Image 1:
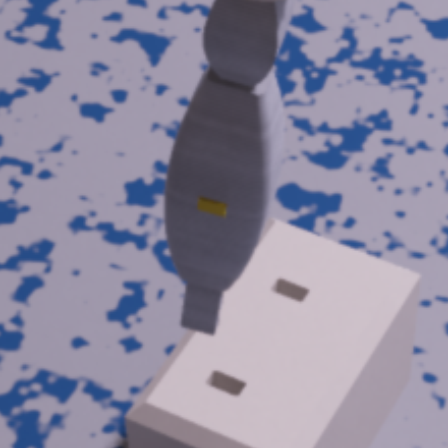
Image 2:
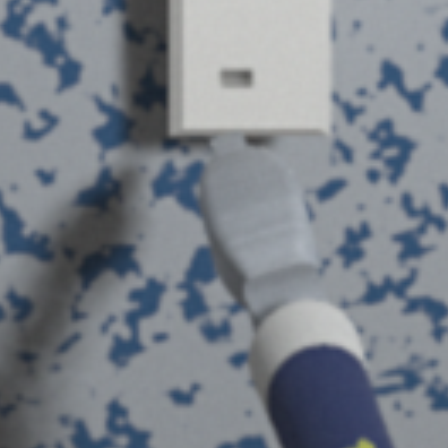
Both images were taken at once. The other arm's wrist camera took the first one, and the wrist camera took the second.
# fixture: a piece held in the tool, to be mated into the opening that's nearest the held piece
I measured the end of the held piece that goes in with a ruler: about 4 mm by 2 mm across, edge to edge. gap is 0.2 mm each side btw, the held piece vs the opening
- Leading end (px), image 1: (199, 325)
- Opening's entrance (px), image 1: (225, 383)
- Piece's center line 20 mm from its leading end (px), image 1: (220, 197)
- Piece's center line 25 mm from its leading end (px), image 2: (259, 232)
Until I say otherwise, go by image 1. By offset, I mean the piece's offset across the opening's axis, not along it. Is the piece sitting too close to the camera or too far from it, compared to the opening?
Too close
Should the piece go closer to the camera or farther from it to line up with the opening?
Farther
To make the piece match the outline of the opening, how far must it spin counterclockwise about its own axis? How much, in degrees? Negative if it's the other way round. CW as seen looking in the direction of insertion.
-14
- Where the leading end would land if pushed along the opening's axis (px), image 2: (226, 100)
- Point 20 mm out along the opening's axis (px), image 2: (238, 144)
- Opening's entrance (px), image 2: (236, 78)
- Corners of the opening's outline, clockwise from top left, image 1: (214, 369), (247, 382), (237, 397), (204, 383)
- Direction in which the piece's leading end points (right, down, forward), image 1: [-0.17, 0.60, 0.79]
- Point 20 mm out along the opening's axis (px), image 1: (220, 267)
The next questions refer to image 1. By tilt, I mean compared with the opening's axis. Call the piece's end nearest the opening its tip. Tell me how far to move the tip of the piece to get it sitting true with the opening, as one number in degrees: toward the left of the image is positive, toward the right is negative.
-8°
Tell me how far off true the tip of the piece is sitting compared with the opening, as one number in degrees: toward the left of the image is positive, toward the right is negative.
8°
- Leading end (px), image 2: (226, 141)
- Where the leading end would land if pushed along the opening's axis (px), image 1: (203, 396)
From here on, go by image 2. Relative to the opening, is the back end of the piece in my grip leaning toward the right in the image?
Yes
